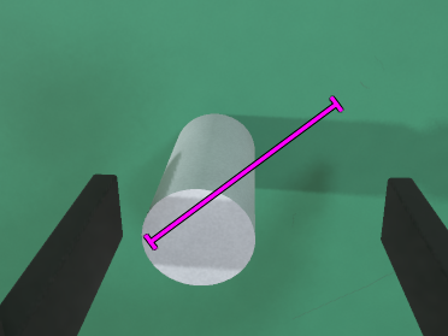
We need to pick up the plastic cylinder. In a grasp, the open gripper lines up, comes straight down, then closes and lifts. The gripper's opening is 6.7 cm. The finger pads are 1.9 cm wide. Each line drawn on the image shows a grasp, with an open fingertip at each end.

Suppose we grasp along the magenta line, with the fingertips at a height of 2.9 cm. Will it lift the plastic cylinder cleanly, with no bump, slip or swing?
Yes.
